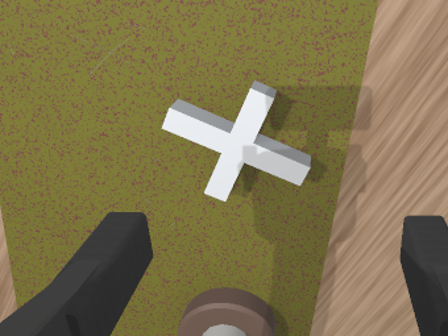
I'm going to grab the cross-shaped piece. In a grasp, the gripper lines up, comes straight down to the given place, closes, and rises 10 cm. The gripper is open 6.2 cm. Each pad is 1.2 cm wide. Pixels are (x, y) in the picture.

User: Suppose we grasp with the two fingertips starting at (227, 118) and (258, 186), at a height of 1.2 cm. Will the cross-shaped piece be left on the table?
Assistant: No.
